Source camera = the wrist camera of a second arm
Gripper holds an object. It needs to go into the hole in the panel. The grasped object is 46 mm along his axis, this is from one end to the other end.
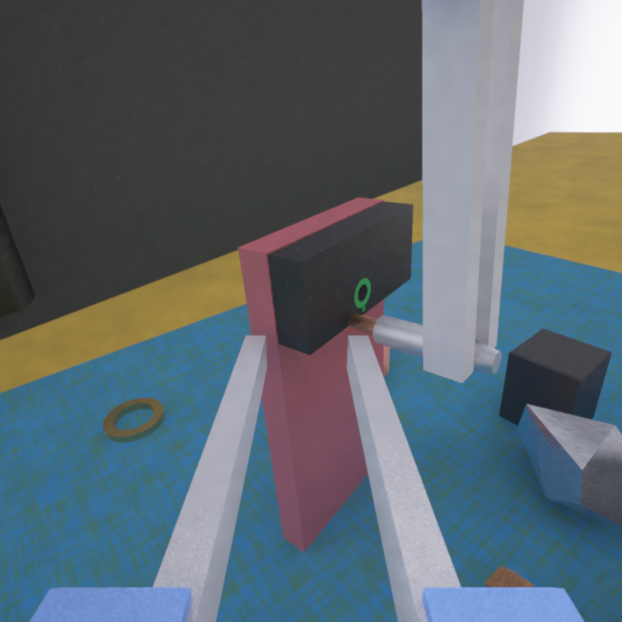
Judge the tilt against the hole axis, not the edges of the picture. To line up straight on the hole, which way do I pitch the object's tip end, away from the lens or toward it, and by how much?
Toward the lens, 5°

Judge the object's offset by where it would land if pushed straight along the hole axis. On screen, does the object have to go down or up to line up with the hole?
Up

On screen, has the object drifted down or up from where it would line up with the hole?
Down

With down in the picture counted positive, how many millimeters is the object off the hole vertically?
10 mm

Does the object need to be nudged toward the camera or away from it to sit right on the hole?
Away from it
